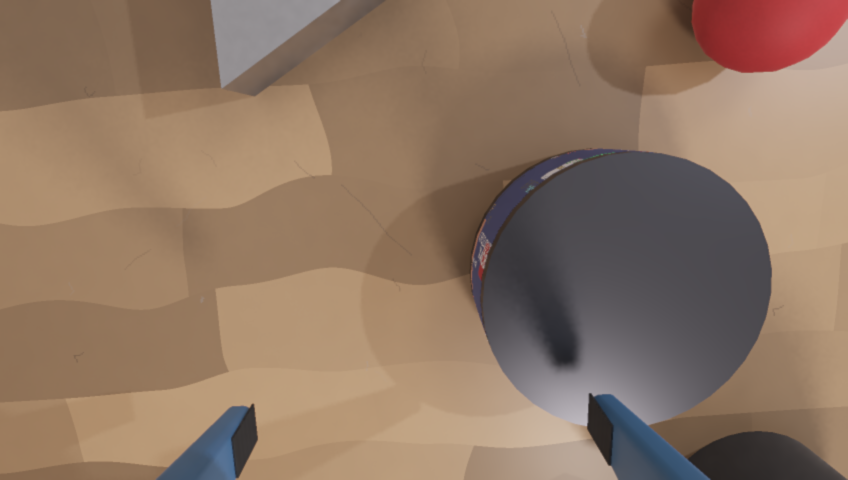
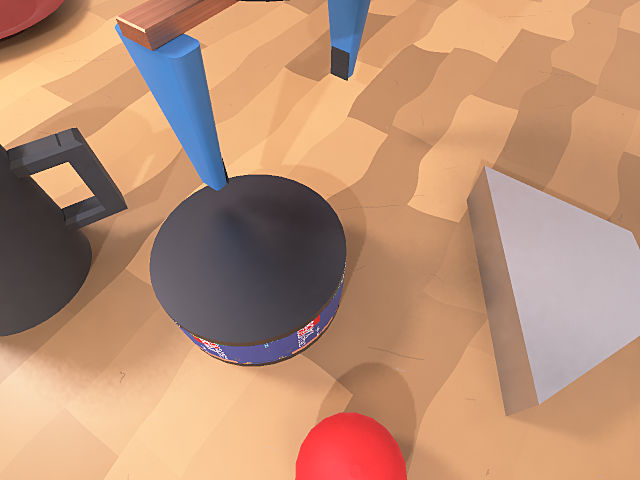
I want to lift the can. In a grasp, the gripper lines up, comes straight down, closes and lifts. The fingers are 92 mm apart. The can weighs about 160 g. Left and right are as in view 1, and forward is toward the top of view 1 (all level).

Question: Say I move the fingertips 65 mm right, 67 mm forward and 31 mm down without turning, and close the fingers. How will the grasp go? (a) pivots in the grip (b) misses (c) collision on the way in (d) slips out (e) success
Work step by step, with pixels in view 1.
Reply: Open fingertips: [481, 169] and [773, 161]
Their height above the table: 17 mm
Way in: clear.
The fingers overlap it by 18 mm from their tips.
They meet a corner or a slope.
That's too steep for friction to hold.
Answer: d

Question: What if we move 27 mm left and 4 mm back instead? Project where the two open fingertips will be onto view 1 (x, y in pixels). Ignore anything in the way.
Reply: [158, 434] and [489, 424]

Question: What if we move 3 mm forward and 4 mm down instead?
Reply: [260, 404] and [583, 394]

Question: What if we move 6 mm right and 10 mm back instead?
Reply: [279, 452] and [605, 441]
